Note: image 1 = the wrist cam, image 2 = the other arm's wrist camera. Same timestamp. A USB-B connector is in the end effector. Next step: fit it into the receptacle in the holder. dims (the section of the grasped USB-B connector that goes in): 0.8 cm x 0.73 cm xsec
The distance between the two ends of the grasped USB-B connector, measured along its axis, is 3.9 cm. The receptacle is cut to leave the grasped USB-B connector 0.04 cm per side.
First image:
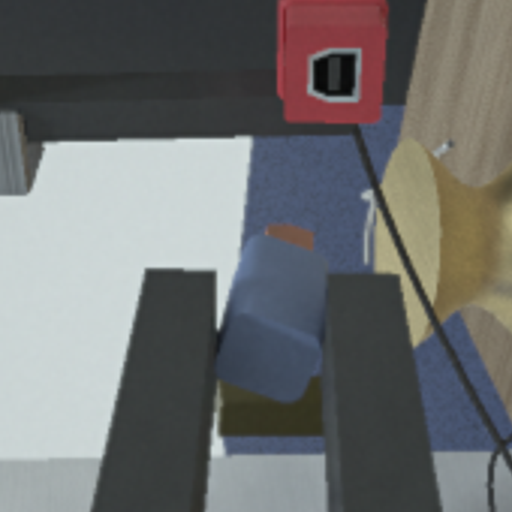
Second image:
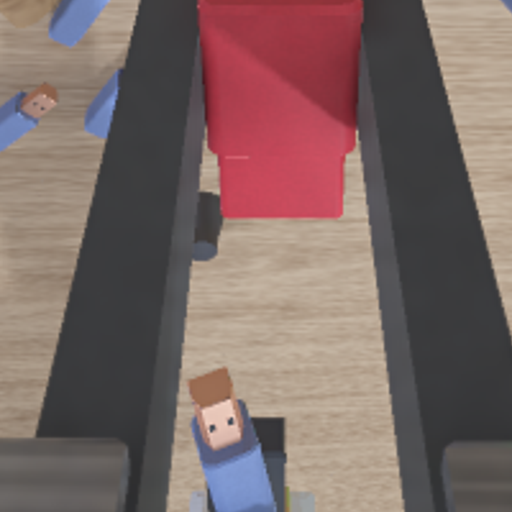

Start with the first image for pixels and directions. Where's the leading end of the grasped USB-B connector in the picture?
(284, 246)
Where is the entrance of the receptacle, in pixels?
(334, 75)
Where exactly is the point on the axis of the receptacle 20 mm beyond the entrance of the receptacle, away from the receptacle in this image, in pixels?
(339, 115)
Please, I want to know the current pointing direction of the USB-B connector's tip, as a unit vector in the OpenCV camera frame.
[0.10, -0.39, 0.91]
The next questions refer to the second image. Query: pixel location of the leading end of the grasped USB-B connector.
(210, 387)
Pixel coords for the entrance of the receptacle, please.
(281, 178)
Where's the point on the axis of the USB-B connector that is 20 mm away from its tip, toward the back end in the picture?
(231, 457)
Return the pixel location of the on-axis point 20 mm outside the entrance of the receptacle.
(282, 263)
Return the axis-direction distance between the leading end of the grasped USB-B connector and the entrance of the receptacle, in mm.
42.3
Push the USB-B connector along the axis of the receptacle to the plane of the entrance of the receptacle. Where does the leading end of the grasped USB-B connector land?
(197, 218)
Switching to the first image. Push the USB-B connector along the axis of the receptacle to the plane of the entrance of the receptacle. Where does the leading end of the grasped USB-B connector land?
(284, 139)
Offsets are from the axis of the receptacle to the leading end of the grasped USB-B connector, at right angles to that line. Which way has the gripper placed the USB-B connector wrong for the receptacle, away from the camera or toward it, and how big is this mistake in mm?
Away from the camera, 12.6 mm.
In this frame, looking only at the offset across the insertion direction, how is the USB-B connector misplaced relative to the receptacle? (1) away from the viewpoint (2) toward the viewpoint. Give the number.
1
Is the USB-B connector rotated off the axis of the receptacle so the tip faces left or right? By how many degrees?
2.5° right
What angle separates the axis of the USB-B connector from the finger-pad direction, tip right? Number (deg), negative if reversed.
3.4
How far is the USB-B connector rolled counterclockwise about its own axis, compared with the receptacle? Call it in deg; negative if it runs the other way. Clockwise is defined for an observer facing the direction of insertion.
-18.7
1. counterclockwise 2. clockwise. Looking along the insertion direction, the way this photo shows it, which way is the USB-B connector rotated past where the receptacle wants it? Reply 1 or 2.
2
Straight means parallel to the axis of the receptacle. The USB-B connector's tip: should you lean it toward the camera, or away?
toward
